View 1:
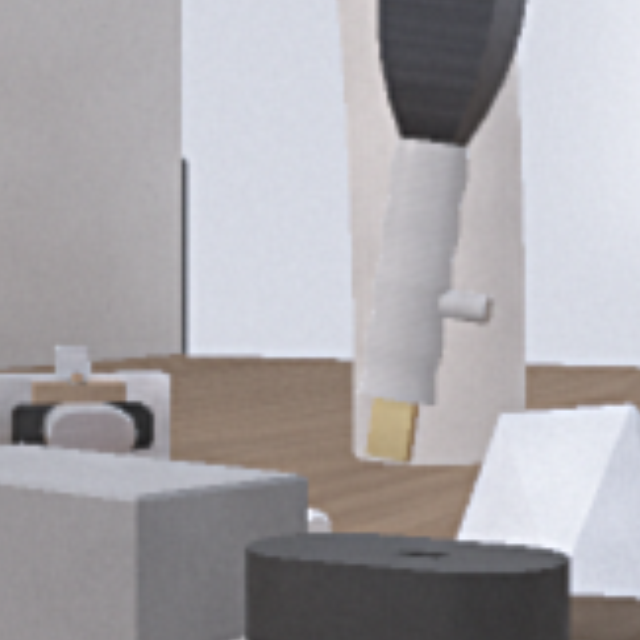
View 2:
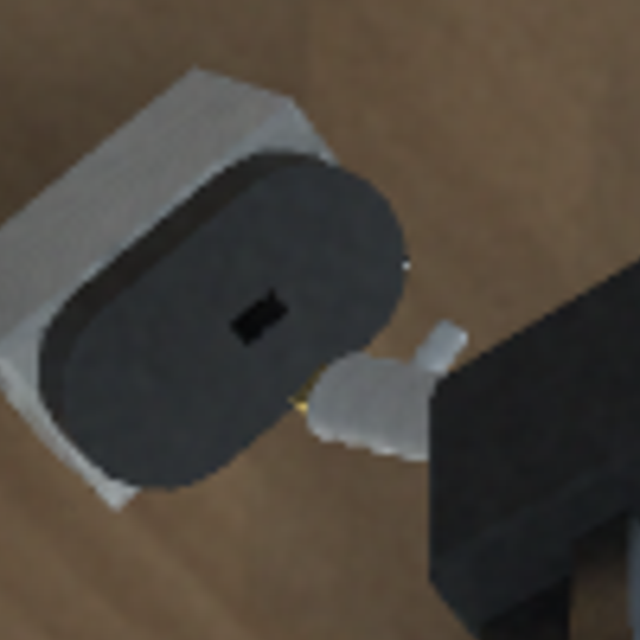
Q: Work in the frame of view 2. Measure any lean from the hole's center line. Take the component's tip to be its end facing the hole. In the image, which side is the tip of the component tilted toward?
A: Left
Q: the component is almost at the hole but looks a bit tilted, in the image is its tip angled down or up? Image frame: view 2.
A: its tip is angled down.
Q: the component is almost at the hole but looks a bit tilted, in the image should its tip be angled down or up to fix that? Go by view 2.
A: its tip should be angled up.
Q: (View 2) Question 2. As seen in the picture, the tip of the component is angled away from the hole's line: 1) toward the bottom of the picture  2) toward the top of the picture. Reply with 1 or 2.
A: 1
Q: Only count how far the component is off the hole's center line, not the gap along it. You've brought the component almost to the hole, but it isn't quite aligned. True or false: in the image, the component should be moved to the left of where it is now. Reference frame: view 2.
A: True
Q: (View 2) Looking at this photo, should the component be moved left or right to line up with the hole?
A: It should be moved left.
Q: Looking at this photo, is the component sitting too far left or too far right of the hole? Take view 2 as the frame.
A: It's sitting too far right.
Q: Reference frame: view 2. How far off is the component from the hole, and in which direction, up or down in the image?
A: 4 mm down
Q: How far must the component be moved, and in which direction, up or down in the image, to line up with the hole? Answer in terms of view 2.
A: 4 mm up
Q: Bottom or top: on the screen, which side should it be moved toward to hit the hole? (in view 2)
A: top
